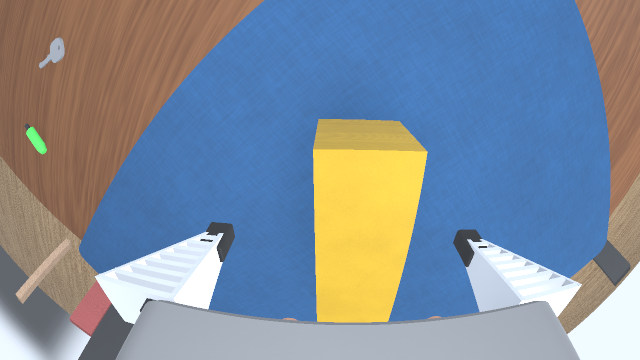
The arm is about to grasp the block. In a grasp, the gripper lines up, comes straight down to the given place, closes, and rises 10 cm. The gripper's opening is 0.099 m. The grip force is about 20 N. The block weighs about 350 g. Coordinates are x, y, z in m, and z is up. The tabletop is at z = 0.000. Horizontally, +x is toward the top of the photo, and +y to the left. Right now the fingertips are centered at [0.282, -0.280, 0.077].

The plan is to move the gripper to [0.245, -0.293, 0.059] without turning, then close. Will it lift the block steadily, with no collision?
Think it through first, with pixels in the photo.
Open fingertips: [276, 263] and [445, 264]
Their height above the table: 0.059 m
Way in: clear.
Between the pads: nothing. They close 0.003 m short of it.
Answer: No.
